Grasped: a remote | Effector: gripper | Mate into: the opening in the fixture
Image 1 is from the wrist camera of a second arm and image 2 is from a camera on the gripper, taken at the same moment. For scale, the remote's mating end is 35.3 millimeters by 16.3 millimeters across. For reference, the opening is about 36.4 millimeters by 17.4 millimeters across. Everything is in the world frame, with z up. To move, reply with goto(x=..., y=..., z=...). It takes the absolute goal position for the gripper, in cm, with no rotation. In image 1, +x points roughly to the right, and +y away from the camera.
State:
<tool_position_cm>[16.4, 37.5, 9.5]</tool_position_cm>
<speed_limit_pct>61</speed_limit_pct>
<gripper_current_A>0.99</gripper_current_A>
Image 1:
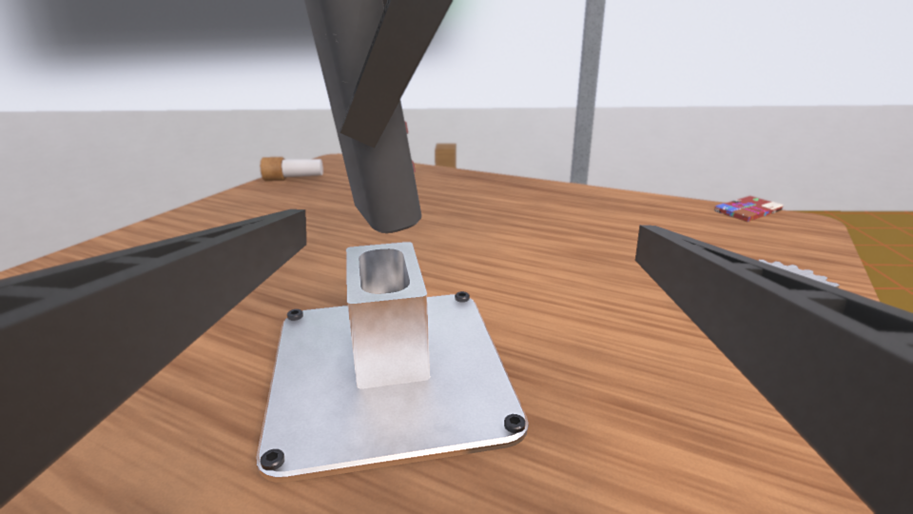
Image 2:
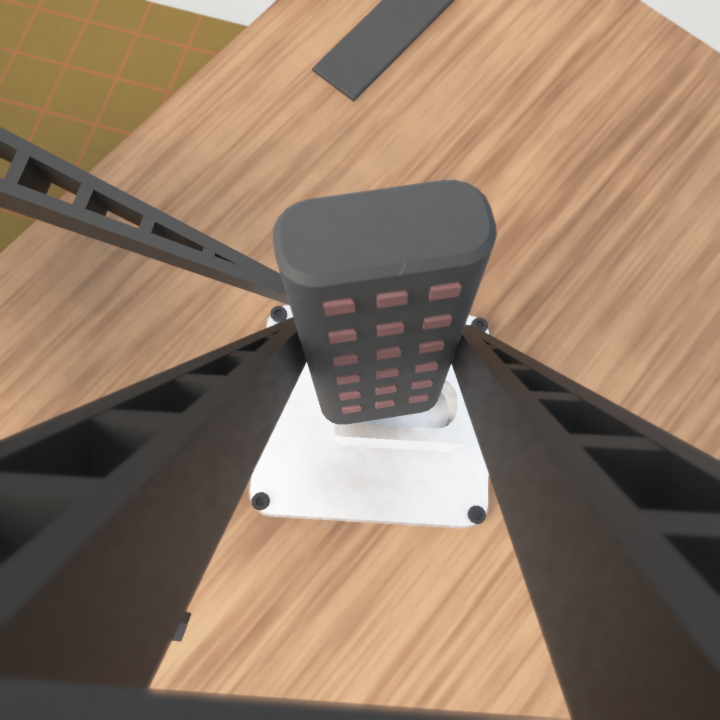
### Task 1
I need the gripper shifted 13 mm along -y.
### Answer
goto(x=16.4, y=36.2, z=9.5)
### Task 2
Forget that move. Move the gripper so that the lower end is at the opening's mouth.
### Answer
goto(x=16.0, y=38.3, z=7.0)
